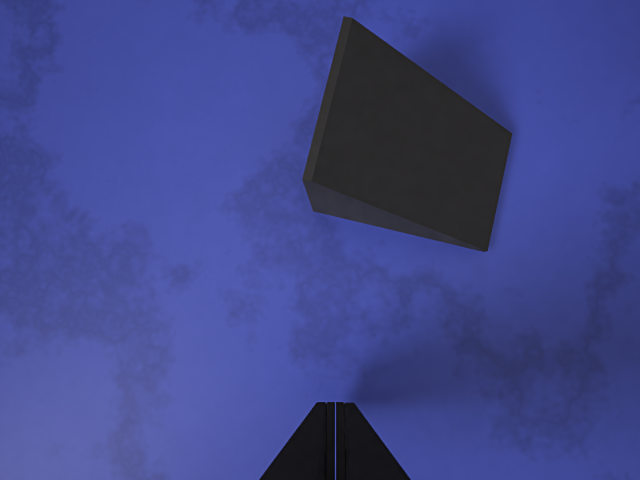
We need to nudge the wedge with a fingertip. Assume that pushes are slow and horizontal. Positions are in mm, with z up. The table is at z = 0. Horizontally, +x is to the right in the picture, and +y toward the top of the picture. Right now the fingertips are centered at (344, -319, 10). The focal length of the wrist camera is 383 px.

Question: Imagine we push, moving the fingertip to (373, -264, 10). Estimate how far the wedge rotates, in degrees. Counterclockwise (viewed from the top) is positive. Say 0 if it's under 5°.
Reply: 19

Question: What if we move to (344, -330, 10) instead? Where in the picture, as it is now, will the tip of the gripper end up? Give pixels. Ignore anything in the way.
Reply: (335, 459)
